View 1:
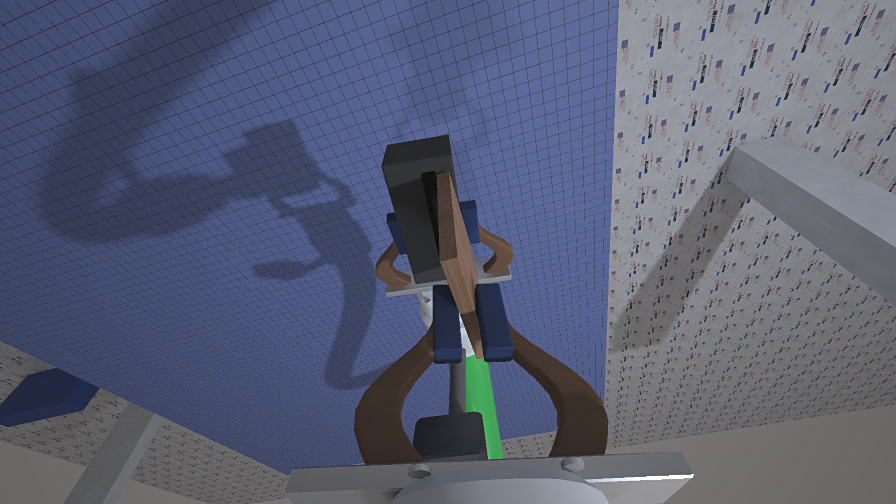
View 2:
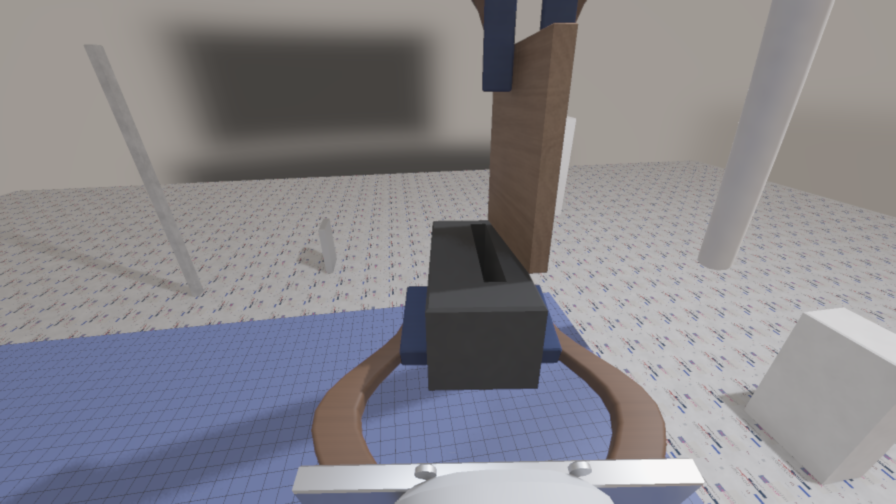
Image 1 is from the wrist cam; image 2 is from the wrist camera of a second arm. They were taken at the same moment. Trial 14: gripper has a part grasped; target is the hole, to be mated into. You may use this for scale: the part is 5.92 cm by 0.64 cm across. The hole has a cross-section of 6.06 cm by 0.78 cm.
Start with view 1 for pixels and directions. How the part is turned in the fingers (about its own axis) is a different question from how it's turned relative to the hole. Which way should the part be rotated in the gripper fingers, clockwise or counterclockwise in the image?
Clockwise
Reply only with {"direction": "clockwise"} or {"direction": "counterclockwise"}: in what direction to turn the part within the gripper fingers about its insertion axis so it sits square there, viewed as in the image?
{"direction": "clockwise"}
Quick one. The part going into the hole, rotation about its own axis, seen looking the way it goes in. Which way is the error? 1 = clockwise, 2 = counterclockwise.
2
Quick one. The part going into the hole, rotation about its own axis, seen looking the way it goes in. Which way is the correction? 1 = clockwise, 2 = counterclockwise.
1
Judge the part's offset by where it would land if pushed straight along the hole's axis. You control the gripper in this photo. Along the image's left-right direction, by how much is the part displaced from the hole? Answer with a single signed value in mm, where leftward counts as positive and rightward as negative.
-11.0 mm
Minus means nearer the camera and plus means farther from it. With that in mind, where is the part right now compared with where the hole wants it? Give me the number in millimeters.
-1.1 mm
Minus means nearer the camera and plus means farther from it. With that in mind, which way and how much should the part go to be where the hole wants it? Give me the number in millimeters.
+1.1 mm
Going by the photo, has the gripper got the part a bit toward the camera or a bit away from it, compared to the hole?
A bit toward the camera, 1.1 mm.
